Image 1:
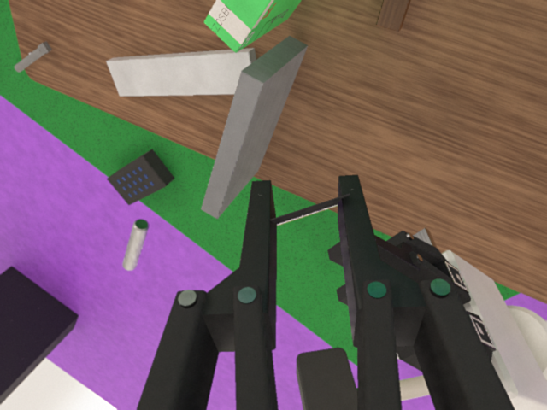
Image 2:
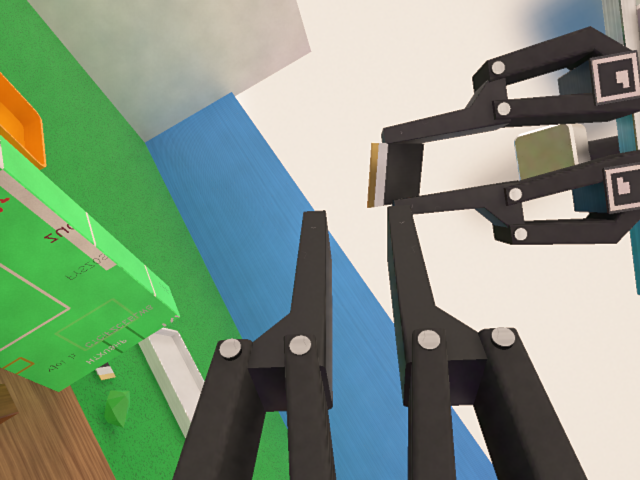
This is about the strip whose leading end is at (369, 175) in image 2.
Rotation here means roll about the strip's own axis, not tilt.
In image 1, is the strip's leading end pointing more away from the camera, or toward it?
Away

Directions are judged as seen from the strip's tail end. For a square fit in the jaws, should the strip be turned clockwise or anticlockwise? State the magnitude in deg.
15° clockwise
